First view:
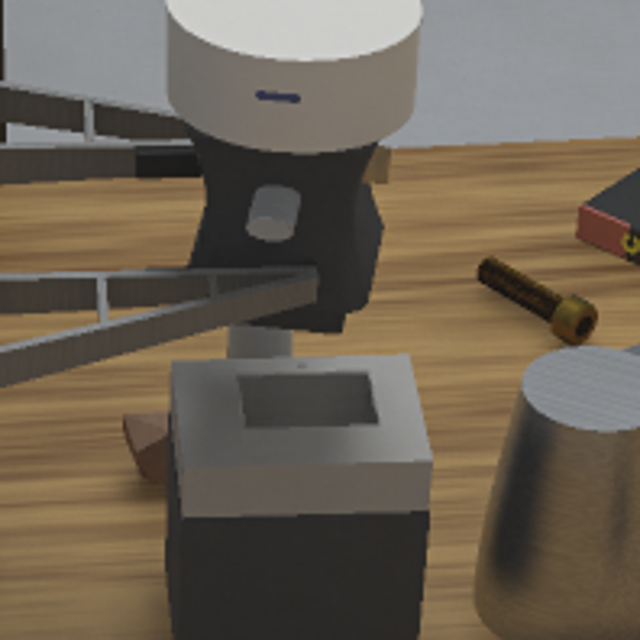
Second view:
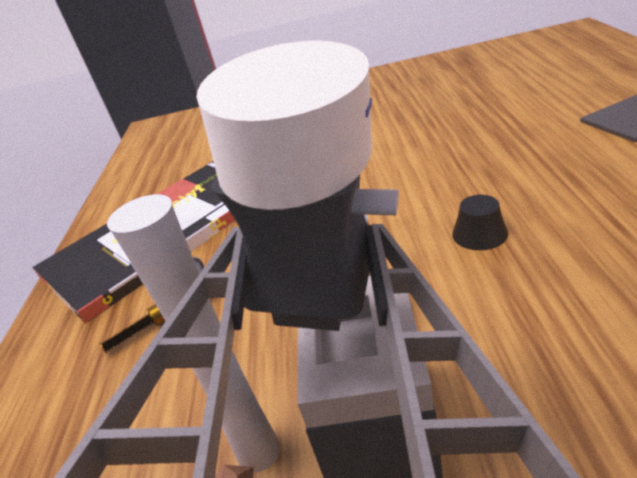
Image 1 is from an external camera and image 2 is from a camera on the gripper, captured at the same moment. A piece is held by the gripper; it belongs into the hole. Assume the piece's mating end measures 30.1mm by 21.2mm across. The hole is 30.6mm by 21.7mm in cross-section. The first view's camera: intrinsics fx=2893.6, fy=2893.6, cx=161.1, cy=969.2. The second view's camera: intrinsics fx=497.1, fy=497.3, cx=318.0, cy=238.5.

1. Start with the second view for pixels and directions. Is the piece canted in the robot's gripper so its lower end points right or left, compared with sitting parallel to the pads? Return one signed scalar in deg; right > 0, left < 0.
6

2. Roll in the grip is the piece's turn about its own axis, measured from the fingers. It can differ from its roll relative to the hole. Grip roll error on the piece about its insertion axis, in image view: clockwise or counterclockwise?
clockwise

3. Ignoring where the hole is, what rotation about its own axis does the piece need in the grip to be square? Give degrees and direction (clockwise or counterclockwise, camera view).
14° counterclockwise

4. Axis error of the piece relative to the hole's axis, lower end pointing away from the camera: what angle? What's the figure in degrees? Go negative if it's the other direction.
2

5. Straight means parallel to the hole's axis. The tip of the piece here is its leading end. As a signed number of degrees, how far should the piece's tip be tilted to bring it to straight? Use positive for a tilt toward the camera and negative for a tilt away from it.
+2°

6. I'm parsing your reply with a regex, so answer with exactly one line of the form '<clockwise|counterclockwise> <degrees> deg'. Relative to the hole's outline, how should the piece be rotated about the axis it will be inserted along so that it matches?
counterclockwise 14 deg

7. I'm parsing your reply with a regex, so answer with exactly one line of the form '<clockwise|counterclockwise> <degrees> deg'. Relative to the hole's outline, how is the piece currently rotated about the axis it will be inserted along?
clockwise 14 deg

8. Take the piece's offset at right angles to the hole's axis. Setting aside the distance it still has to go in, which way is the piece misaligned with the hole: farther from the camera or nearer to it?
Nearer

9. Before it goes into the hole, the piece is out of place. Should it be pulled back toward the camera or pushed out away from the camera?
Pushed out

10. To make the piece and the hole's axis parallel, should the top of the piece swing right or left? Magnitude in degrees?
Left, 6 deg

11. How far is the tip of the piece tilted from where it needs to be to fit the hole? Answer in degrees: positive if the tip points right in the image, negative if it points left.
-6°

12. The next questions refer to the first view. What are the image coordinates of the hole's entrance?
(307, 398)

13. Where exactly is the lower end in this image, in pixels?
(283, 301)

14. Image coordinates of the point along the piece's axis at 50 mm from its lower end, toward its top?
(289, 110)

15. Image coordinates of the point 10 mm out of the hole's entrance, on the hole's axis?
(309, 361)

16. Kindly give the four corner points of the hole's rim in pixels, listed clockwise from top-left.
(237, 374), (367, 371), (378, 423), (245, 427)

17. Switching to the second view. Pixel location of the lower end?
(316, 296)

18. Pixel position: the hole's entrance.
(343, 326)

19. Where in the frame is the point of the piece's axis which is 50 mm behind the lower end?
(297, 166)

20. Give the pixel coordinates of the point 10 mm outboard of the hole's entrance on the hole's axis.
(339, 307)

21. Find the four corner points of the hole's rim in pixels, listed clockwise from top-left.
(314, 303), (368, 294), (377, 354), (316, 363)

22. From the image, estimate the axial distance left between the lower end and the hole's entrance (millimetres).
22.6 mm

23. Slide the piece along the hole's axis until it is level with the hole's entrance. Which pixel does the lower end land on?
(329, 341)

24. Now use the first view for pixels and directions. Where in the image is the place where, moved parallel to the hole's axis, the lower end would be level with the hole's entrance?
(279, 385)

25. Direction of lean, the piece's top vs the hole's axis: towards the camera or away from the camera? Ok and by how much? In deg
Towards, 6 deg

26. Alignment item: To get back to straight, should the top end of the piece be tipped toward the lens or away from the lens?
The top end should be tipped 6° away from the lens.
